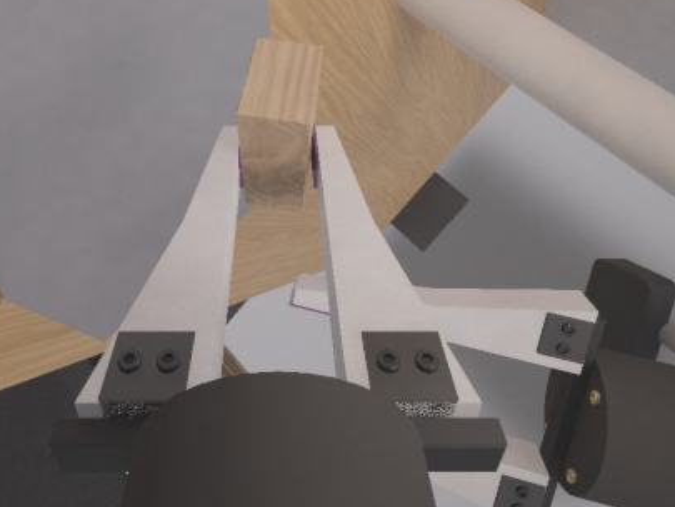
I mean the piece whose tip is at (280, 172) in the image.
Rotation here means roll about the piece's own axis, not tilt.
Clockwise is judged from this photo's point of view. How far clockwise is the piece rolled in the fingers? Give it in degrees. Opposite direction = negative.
10

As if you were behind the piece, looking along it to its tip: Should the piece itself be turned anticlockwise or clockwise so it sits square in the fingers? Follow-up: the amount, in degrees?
10° anticlockwise
